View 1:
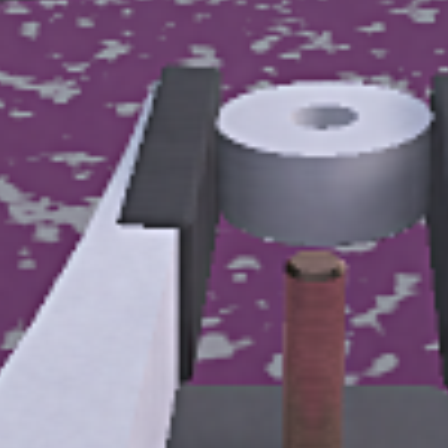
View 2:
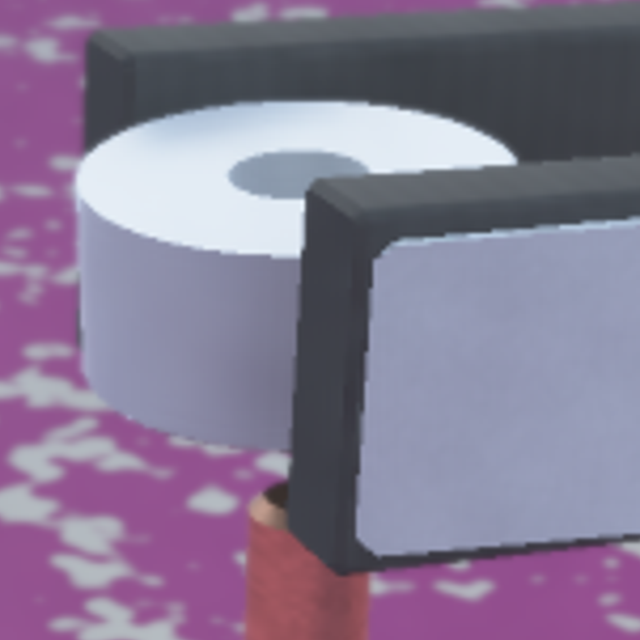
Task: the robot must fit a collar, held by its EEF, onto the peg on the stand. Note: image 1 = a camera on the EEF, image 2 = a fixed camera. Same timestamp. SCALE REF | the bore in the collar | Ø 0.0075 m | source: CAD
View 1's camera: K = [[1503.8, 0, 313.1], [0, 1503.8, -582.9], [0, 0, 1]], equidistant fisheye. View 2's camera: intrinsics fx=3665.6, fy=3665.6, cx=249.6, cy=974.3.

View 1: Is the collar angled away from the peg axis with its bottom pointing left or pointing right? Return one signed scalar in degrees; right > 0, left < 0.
2
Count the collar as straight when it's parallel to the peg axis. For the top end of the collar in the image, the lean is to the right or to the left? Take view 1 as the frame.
left
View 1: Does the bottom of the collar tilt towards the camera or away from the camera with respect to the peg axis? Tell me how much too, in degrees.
towards, 3°
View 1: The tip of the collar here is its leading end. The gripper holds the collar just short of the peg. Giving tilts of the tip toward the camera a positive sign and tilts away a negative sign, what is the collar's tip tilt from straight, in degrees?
+3°
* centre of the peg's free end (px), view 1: (315, 261)
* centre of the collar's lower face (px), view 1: (325, 204)
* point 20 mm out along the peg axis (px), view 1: (317, 102)
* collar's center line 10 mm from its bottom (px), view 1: (323, 122)
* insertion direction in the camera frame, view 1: [-0.01, 1.00, -0.04]
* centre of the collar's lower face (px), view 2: (299, 366)
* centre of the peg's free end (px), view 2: (312, 495)
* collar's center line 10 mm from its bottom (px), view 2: (299, 186)
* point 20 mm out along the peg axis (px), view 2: (327, 134)
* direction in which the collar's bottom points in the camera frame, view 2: [0.01, 0.85, 0.53]
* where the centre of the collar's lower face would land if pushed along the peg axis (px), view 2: (294, 490)
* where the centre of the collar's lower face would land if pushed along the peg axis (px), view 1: (324, 258)
